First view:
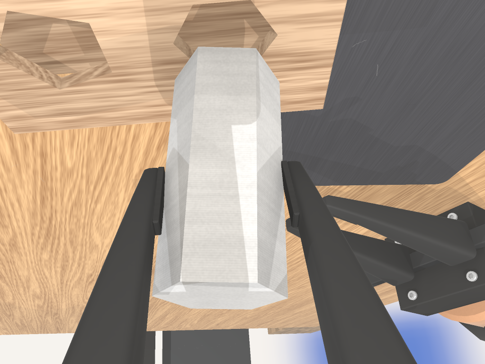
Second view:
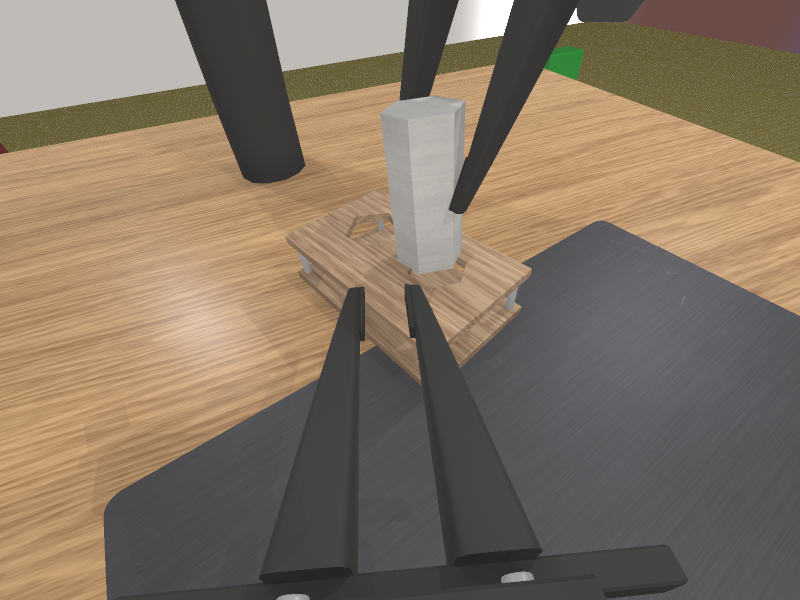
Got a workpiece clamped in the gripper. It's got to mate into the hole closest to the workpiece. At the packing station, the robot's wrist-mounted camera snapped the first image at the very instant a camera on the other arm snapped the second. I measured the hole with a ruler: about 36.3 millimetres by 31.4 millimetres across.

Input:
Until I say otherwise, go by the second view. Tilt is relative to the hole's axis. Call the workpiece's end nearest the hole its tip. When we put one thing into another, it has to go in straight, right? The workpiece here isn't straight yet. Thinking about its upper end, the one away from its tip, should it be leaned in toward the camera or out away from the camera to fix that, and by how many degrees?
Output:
In toward the camera, 4 degrees.

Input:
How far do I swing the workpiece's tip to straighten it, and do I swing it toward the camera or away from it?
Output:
4°, away from the camera

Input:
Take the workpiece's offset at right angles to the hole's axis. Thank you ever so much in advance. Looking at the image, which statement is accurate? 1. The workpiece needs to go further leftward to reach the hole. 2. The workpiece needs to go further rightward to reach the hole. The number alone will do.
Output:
2

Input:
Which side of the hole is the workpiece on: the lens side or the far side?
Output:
the lens side

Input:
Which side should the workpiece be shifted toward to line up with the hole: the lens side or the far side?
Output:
the far side

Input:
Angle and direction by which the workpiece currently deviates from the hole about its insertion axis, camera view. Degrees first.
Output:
4° clockwise

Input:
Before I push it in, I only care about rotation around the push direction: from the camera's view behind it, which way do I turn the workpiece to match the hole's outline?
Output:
Counterclockwise

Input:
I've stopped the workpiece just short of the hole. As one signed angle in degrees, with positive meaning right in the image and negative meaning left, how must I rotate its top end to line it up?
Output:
2°
